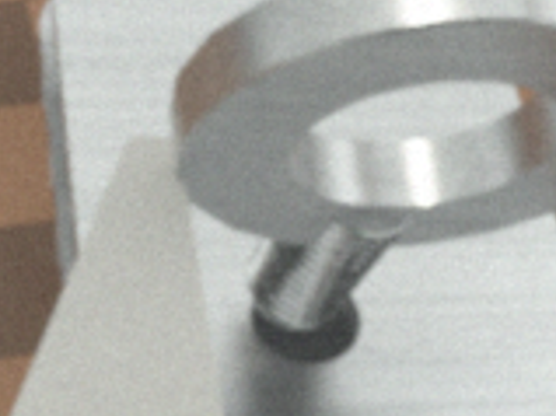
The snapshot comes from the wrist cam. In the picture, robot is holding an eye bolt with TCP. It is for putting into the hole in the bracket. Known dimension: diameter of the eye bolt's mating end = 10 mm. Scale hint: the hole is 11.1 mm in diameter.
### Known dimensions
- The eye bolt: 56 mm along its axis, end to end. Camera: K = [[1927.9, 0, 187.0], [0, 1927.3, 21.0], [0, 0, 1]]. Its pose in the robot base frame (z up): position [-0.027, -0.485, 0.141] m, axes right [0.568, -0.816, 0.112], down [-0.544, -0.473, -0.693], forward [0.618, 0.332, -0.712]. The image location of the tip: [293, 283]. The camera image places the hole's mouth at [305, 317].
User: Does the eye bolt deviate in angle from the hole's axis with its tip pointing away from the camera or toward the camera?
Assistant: away

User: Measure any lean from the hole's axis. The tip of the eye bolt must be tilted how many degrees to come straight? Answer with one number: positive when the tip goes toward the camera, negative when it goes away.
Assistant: +10°

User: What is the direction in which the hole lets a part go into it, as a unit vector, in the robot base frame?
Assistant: [0.00, 0.00, -1.00]

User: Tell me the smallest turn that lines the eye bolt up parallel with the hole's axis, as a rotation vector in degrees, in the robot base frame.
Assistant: [-14, 5, 0]

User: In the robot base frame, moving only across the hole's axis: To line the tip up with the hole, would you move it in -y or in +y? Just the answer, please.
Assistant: -y

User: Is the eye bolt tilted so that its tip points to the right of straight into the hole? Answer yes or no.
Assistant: no
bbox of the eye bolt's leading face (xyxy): [246, 237, 340, 329]
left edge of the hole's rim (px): [251, 302]
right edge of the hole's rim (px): [360, 332]
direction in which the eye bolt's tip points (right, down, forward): [-0.25, 0.50, 0.83]
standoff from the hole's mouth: 4.5 mm
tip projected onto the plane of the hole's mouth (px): [286, 310]
